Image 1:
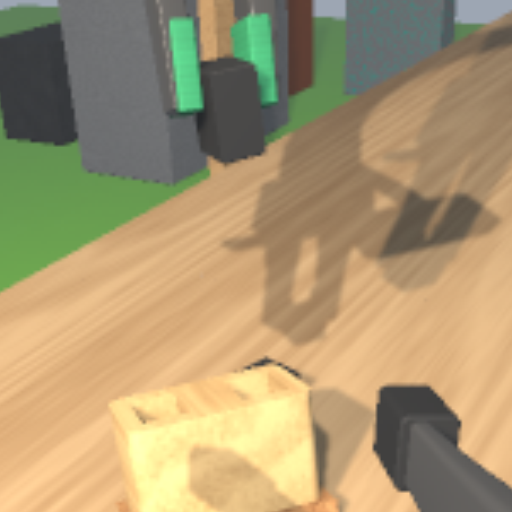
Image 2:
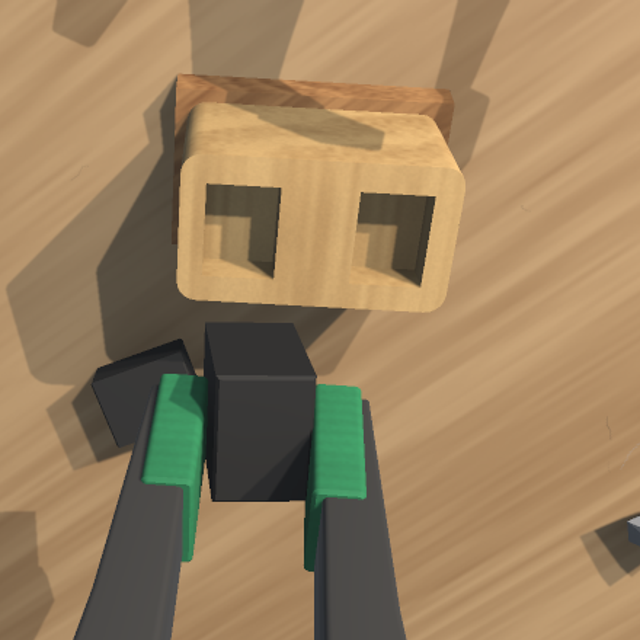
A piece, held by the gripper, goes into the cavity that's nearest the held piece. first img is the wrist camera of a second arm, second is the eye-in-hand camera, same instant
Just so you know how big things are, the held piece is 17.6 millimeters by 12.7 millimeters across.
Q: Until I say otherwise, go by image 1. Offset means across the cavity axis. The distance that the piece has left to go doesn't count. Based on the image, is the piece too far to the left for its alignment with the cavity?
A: No
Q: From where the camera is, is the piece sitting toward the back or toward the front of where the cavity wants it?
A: front
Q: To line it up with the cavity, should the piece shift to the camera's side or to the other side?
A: the other side
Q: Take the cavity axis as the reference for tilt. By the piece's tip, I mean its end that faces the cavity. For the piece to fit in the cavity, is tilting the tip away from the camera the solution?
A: No
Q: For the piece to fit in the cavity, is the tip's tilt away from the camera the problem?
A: Yes
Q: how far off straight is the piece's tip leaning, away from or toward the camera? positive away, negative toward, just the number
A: +11°
